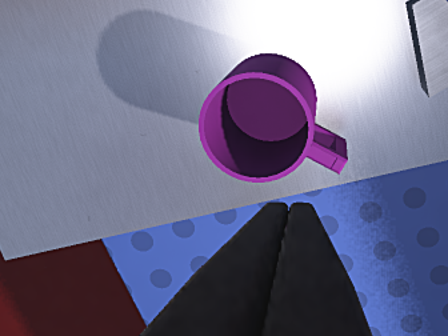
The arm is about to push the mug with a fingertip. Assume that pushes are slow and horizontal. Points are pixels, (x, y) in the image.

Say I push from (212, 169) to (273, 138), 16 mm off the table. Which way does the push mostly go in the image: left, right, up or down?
right

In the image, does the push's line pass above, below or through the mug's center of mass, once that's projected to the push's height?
Below it

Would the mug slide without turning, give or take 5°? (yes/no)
no
